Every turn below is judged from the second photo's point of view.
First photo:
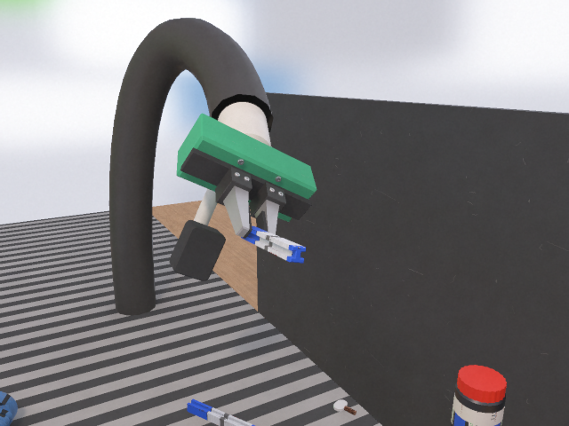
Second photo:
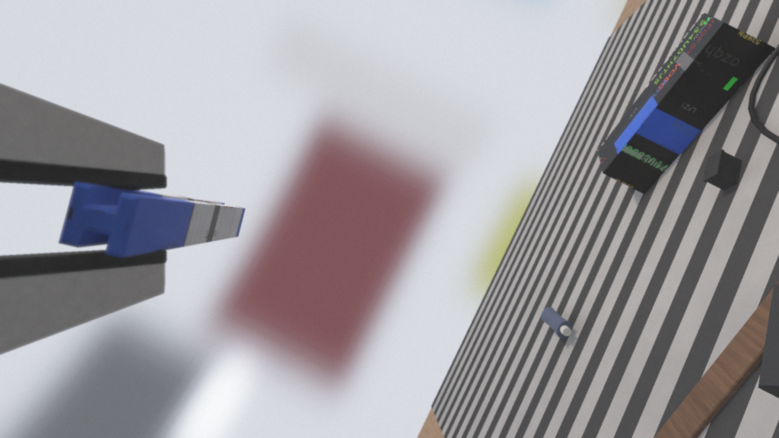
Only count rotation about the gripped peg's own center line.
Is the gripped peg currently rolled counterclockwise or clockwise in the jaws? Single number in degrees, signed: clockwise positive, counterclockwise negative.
14
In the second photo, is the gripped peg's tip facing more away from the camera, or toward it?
Away
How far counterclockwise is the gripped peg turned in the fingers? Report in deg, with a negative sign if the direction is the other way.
-14
